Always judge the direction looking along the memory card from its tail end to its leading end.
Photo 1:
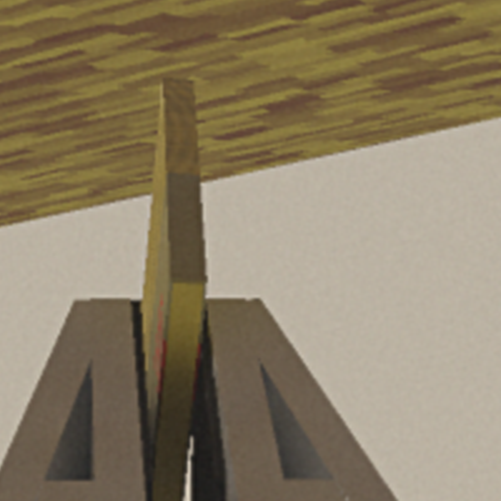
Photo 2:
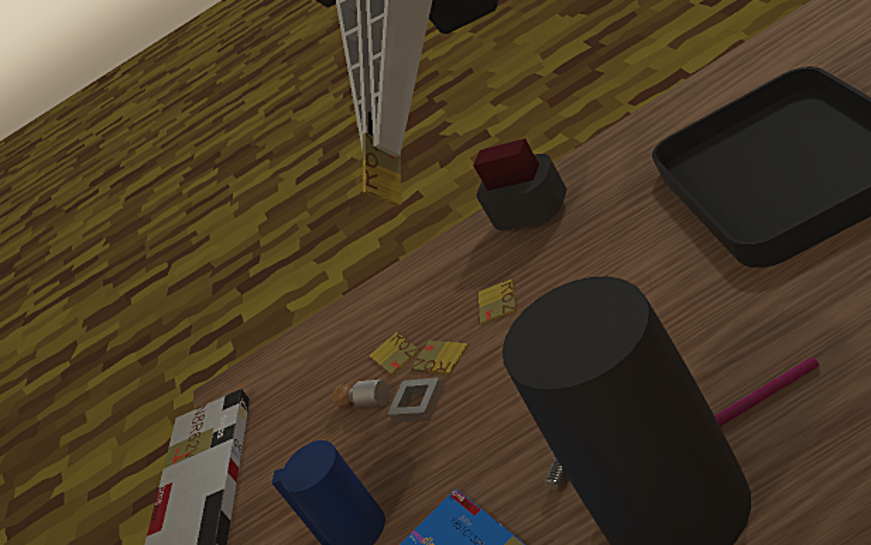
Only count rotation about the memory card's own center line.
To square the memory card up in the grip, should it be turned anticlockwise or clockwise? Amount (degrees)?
4.2° anticlockwise
